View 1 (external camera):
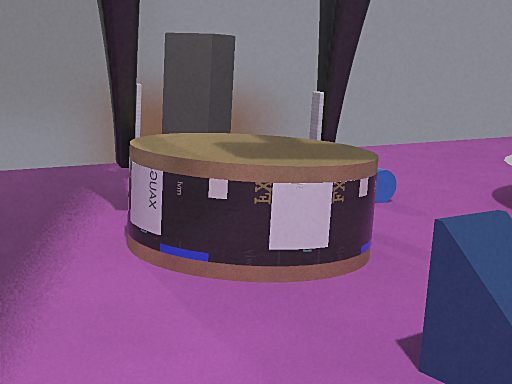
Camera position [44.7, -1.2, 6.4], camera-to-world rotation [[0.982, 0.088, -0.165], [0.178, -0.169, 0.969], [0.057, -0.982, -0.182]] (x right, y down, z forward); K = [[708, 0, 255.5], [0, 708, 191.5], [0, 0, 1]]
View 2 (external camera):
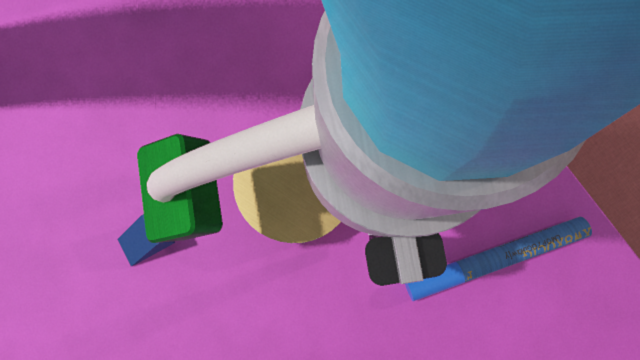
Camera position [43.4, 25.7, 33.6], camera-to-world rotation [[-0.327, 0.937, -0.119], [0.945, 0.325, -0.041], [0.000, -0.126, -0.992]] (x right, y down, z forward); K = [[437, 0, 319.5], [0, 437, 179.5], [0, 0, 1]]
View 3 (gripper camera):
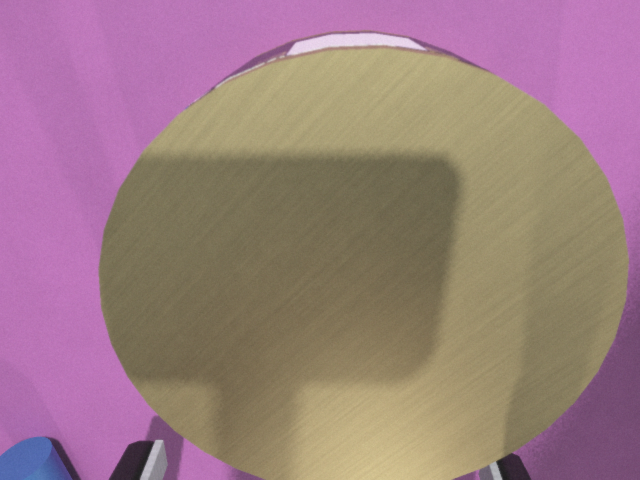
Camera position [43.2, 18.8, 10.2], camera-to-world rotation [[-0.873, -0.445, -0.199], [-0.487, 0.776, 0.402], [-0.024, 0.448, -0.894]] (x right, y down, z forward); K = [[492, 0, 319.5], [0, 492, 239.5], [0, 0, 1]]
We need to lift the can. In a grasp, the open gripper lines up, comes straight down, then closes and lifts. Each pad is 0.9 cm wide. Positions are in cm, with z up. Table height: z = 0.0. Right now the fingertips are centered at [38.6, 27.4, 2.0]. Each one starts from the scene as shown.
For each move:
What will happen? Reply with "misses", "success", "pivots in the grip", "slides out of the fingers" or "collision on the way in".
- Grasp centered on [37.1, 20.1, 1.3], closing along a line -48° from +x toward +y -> slides out of the fingers
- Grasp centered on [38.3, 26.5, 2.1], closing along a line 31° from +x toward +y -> slides out of the fingers
